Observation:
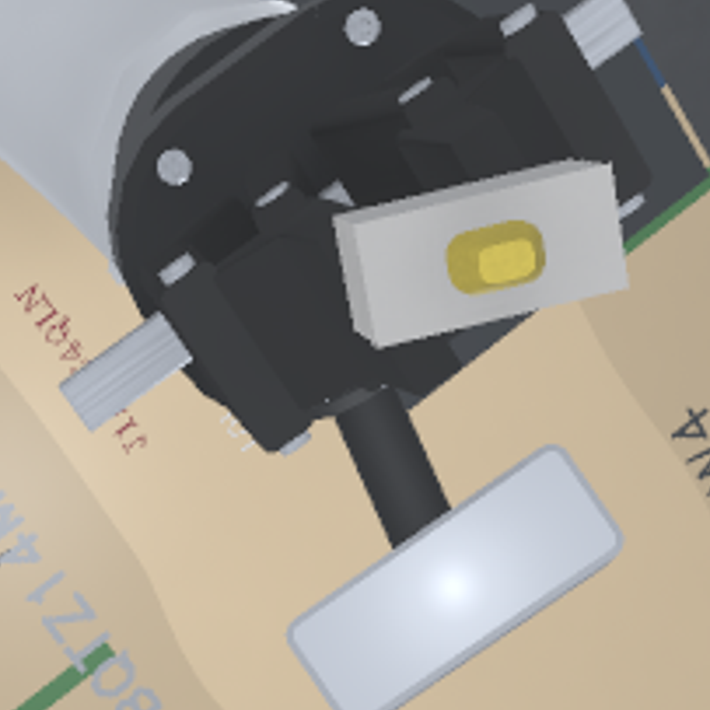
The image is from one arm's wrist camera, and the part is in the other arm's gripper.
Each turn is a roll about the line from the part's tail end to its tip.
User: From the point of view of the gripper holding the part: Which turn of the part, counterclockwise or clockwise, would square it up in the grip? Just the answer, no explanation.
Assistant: Clockwise

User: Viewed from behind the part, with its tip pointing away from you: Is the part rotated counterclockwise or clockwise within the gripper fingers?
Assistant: Counterclockwise
